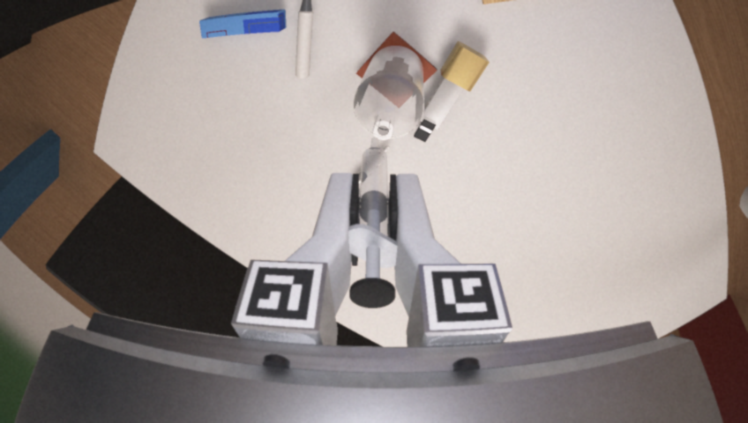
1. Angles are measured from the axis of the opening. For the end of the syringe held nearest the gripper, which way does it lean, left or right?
right

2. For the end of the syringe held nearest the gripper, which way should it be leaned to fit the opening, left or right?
left

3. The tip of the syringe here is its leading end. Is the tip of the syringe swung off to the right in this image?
No.

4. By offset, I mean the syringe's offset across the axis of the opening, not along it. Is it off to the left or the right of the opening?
left

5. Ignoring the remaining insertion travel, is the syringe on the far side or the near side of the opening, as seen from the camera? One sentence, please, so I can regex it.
It is on the near side.

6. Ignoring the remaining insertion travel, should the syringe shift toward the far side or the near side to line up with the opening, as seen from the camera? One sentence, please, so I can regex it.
It should shift toward the far side.
